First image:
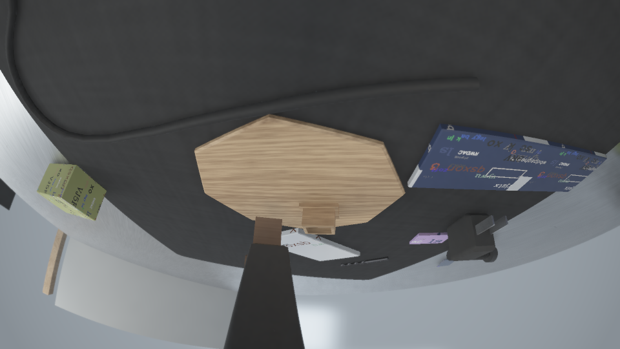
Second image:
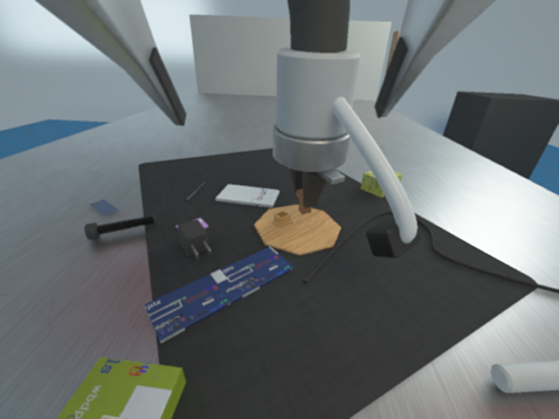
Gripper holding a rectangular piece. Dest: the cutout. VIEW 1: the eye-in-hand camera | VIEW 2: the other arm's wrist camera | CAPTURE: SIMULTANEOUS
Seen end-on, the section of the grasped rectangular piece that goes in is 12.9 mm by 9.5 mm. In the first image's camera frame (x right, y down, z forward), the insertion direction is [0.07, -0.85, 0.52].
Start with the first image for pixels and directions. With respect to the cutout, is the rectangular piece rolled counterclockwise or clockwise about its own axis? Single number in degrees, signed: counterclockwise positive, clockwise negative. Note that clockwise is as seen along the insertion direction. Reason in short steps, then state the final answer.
Across its leading end, its midline runs from x=255, y=220 to x=281, y=223
Matched to the cutout, that would run from x=256, y=222 to x=281, y=221
So it's rolled about 18° clockwise
=> -18
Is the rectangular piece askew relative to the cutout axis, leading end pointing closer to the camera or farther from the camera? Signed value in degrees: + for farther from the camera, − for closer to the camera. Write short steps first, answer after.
Leading end at x=268, y=221
10 mm back along its center line: x=267, y=240
If it were straight, that would be at x=265, y=240
The difference has a component of 0.5 px closer to the camera
At about 0.57 px/mm, that's 0.5 / 0.57 = 0.9 mm
Its back end leans asin(0.9 / 10) = 5° that way, so its leading end points farther from the camera
=> +5
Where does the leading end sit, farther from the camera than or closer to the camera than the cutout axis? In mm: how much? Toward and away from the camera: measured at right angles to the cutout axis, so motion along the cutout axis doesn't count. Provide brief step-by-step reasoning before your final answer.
The first image: leading end at x=268, y=221, cutout at x=318, y=230
The second image: leading end at x=304, y=211, cutout at x=282, y=214
Let g be the gap along the axis, d the offset away from the first image's camera, and s the offset to the right in the first image
s ≈ -26.7 mm
In the first image it looks -2.6 mm out along the axis: 0.95 g + 0.31 d + 0.03 s = -2.6
In the second image it looks 28.4 mm across the axis (right is positive): -0.55 d - 0.84 s = 28.4
Solving: g = 1.6 mm, d = -10.9 mm
=> Closer, 10.9 mm
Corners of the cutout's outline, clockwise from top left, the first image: x=305, y=227, x=330, y=227, x=331, y=233, x=308, y=233
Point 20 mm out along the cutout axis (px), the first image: x=316, y=266
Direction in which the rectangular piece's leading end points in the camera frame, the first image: [0.00, -0.81, 0.58]
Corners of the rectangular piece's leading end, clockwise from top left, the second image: x=298, y=210, x=307, y=208, x=311, y=212, x=302, y=215
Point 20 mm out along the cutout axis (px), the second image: x=283, y=200
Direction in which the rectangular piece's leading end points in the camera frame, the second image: [-0.03, 0.82, 0.58]
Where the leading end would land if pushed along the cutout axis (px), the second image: x=304, y=212
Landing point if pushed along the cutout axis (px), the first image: x=269, y=218
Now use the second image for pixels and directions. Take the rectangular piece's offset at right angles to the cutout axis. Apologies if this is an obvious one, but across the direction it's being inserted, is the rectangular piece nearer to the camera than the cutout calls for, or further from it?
further
